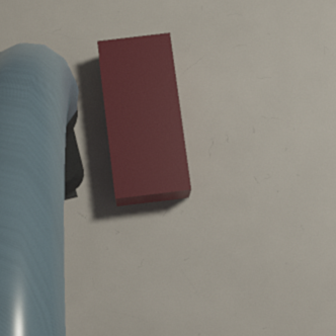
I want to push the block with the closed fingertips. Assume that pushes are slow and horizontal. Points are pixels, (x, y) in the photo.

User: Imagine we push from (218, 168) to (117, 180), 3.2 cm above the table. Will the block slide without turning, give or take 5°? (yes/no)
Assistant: no
